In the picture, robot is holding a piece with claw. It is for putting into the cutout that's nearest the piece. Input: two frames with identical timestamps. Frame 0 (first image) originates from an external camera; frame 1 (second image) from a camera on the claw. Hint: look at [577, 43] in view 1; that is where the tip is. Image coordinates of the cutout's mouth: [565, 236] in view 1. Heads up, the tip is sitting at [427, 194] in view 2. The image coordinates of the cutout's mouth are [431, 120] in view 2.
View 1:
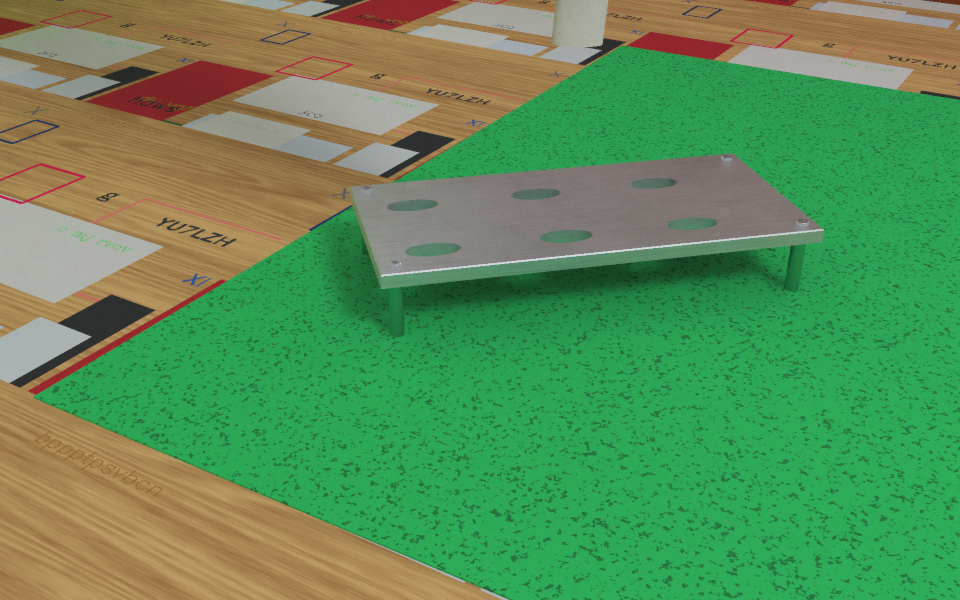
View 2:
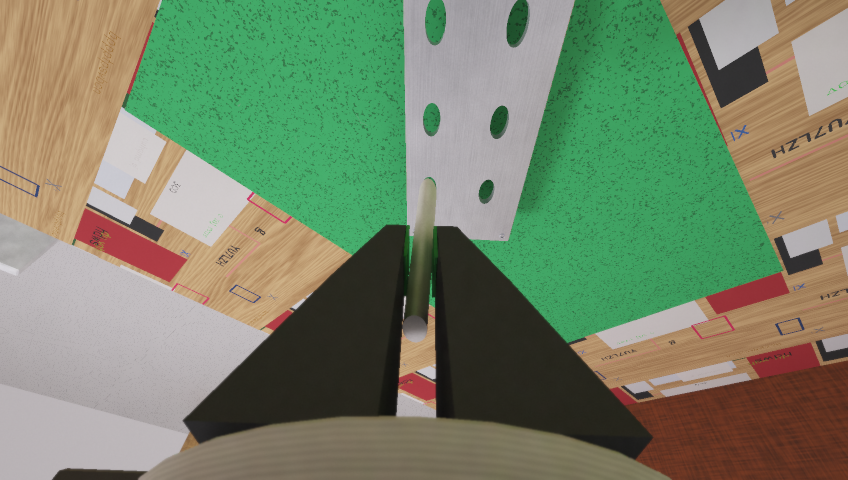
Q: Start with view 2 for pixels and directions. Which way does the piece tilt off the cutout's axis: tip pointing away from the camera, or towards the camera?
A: Towards
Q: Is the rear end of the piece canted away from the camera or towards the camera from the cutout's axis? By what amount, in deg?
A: Away, 4°
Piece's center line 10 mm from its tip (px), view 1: [580, 11]
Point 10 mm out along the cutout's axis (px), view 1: [567, 208]
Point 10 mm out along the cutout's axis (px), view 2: [430, 129]
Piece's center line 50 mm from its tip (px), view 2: [417, 304]
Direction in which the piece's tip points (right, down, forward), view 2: [0.08, -0.74, 0.67]
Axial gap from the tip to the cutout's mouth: 65.0 mm
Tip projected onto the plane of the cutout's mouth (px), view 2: [433, 121]
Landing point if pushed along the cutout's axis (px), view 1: [567, 234]
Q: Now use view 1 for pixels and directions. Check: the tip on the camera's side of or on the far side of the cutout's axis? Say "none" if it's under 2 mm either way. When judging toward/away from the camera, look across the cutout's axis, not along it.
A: none
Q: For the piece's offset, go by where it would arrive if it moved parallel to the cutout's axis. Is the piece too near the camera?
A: No
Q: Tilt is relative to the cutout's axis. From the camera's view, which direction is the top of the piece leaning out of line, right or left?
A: Right
